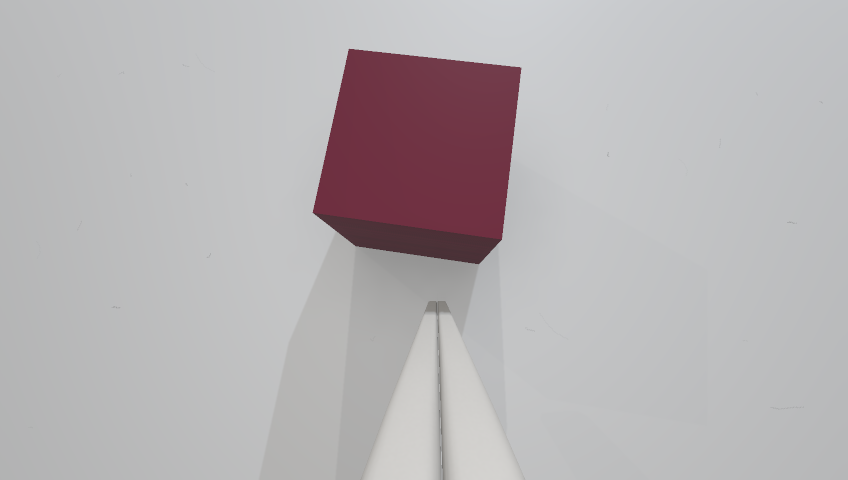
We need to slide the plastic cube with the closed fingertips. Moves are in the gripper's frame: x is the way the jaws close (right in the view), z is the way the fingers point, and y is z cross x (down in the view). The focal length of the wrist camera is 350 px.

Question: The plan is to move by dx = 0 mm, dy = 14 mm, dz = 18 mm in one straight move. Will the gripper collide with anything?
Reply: No.

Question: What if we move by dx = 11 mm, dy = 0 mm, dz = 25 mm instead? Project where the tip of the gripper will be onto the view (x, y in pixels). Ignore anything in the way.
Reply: [465, 274]
